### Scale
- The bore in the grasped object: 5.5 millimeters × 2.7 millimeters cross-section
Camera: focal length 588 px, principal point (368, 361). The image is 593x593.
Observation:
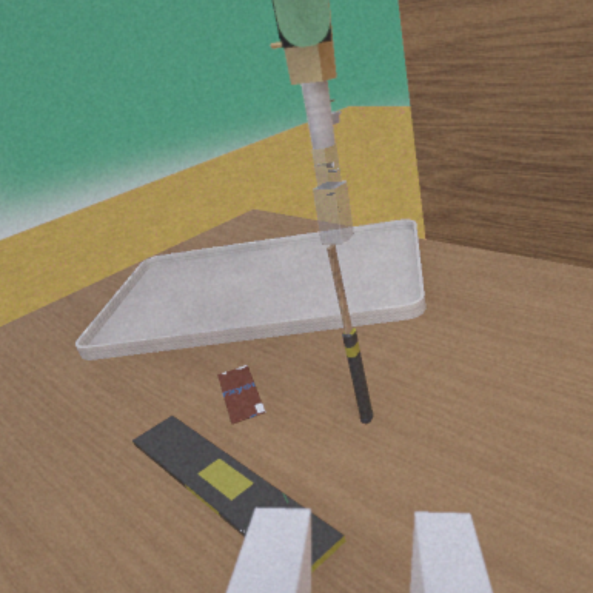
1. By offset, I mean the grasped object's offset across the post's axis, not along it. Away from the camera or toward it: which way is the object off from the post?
toward

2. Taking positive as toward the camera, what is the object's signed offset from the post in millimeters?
+17 mm

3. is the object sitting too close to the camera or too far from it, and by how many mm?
too close to the camera, 17 mm

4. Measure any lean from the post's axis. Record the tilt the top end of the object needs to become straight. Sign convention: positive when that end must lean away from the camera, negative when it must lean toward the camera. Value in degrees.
-5°

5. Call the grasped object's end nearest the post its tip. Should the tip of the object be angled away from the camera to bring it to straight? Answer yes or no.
yes

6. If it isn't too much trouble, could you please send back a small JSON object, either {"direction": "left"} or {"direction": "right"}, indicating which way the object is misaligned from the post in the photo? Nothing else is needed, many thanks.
{"direction": "right"}

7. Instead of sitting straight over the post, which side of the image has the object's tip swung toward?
Left

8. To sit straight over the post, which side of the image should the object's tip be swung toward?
Right

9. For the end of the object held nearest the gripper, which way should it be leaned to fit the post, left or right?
left
